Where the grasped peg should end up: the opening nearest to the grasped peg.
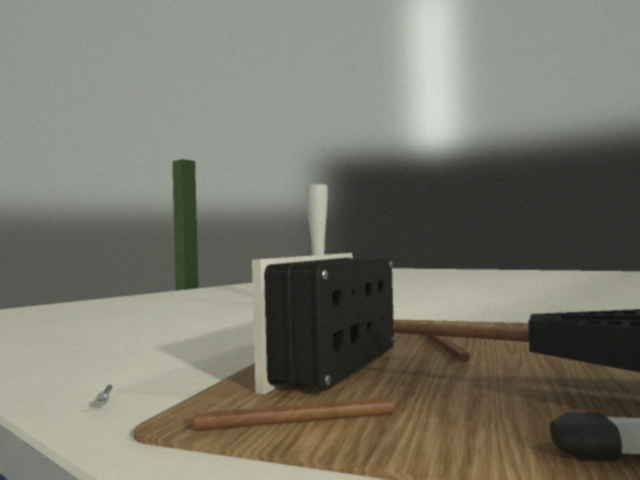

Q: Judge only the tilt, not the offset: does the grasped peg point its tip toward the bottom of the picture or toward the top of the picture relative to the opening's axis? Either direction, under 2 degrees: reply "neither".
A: neither
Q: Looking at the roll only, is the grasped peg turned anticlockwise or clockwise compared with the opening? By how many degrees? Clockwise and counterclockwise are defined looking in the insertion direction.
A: Unclear from this view: probably between 10 degrees clockwise and 26 degrees anticlockwise. A closer look or another angle would help.
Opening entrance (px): (369, 325)
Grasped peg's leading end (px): (394, 326)
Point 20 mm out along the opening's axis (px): (401, 327)
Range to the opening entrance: 28.8 cm
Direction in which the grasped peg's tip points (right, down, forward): [-0.88, 0.03, 0.47]
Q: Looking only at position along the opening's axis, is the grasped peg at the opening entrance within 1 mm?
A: No
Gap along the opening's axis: 0.0158 m
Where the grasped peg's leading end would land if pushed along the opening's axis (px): (369, 324)
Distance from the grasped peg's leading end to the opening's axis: 0.0003 m
